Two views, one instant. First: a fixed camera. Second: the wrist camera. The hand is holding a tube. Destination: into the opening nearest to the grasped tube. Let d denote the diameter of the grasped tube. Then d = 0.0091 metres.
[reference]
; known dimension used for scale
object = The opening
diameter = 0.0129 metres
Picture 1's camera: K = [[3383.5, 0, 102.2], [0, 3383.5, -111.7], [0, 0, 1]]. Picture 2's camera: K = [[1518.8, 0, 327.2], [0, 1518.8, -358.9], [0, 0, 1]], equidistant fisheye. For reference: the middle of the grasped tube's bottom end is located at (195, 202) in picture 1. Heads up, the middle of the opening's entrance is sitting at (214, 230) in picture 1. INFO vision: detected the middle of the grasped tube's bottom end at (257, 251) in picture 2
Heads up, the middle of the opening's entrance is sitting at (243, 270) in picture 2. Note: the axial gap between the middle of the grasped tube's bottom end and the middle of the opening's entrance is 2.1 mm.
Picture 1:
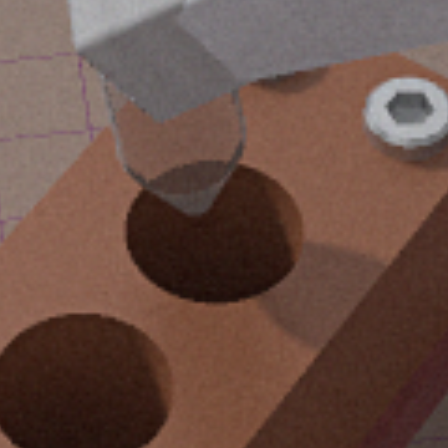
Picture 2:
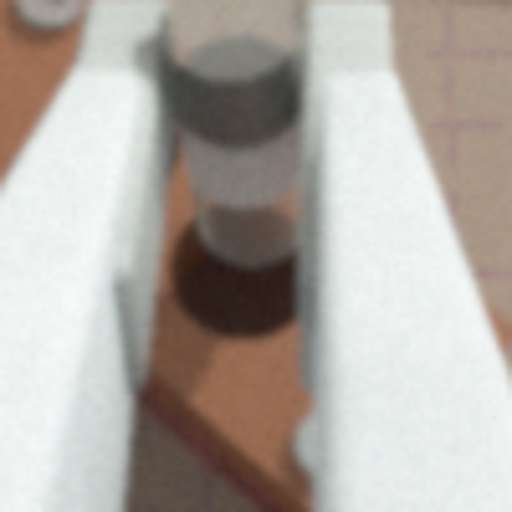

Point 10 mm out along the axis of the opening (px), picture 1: (216, 143)
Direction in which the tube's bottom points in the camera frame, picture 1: [0.14, 0.61, 0.78]
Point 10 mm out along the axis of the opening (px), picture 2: (246, 242)
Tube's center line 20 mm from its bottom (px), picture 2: (245, 152)
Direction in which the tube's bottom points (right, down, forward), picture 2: [0.00, 0.70, 0.71]
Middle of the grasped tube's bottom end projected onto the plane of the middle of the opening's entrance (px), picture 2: (256, 256)
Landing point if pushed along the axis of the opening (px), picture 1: (195, 220)
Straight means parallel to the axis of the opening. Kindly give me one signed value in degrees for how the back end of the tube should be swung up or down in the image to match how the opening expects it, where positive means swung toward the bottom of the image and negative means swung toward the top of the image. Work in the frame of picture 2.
+8°
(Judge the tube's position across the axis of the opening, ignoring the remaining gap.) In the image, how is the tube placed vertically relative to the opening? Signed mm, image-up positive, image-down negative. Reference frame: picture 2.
+1.2 mm
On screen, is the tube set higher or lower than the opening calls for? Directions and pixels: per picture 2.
higher
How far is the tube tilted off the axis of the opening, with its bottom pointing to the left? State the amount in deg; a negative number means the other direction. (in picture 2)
-5
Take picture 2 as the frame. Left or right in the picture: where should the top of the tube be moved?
Right
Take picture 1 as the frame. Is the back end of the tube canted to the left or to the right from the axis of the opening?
Left
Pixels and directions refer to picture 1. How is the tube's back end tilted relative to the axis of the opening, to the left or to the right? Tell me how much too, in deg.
7° left
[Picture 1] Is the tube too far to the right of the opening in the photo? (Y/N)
N
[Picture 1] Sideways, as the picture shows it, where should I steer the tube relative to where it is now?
Further right
